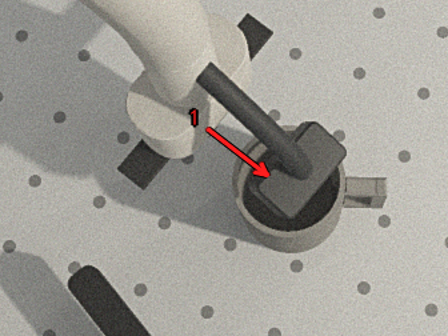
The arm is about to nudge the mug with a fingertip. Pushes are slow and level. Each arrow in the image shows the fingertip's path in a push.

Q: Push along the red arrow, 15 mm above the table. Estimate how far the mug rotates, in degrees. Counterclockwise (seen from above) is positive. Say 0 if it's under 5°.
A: 0
